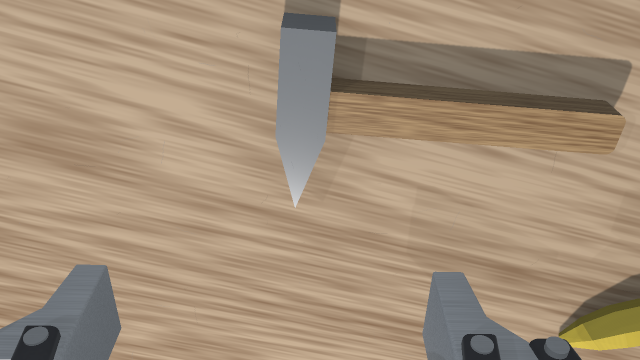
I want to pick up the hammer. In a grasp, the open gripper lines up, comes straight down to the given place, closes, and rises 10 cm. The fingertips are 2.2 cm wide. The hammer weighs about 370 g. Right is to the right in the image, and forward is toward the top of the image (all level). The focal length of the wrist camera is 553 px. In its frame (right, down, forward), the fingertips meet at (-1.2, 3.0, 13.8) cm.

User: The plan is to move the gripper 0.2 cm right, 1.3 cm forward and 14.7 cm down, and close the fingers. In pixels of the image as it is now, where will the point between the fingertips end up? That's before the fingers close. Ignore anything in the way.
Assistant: (298, 54)

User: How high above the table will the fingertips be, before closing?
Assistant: 1.5 cm

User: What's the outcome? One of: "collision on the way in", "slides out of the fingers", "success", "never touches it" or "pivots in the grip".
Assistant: success

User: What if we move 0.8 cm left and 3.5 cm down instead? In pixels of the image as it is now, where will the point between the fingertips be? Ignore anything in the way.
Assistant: (254, 218)

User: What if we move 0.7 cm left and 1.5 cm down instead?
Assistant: (248, 262)
